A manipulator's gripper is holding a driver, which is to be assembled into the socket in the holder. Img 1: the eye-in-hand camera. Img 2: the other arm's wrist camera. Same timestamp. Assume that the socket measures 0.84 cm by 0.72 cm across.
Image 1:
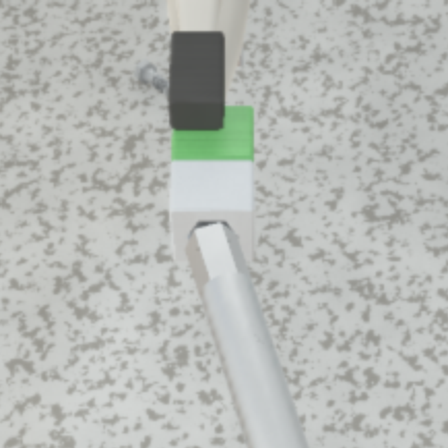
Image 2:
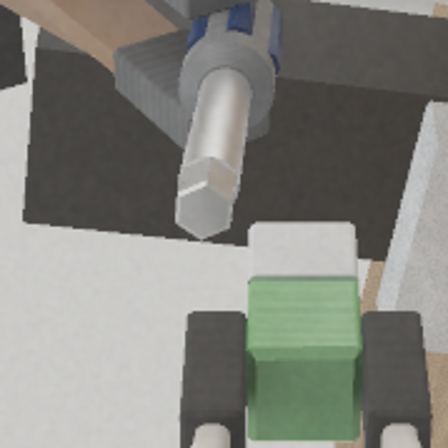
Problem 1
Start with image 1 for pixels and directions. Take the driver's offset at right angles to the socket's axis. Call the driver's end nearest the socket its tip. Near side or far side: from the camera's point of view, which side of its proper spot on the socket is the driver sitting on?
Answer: Near side
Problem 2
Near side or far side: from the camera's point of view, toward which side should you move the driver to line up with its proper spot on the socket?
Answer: Far side
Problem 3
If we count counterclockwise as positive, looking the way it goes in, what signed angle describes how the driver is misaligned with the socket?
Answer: 6°
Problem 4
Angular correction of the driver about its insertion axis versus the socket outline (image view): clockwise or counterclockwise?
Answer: clockwise
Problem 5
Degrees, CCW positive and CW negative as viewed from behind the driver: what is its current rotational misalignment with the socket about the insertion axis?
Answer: 6°
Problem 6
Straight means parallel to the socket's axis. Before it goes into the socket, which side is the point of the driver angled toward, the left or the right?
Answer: It's angled toward the left.
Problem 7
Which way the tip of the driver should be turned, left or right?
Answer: It should be turned to the right.
